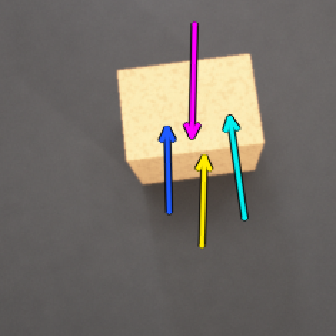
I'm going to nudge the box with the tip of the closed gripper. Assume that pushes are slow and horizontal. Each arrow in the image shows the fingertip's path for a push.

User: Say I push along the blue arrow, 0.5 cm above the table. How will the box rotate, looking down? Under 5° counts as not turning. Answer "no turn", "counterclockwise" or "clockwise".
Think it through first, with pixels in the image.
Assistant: The push goes from (169, 212) to (167, 128).
In the image, it goes mostly up.
The center of mass is at (191, 124). Projected to the push's height, it's at (193, 137).
The push's line passes left of the center of mass.
Pushing up, left of the center of mass, turns it clockwise.
Answer: clockwise
